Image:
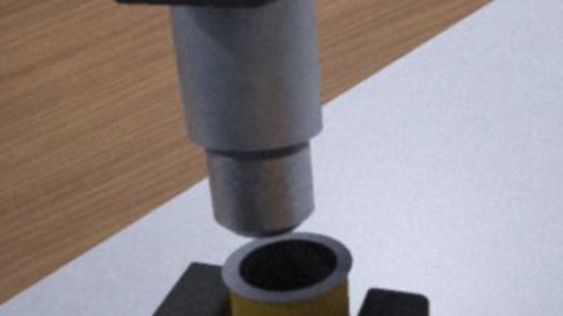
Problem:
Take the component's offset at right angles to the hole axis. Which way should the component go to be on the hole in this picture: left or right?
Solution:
right
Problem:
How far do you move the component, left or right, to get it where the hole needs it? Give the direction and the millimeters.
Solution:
3 mm right
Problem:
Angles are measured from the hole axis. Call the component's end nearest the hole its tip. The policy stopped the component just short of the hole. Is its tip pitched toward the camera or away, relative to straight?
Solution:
Its tip is pitched toward the camera.
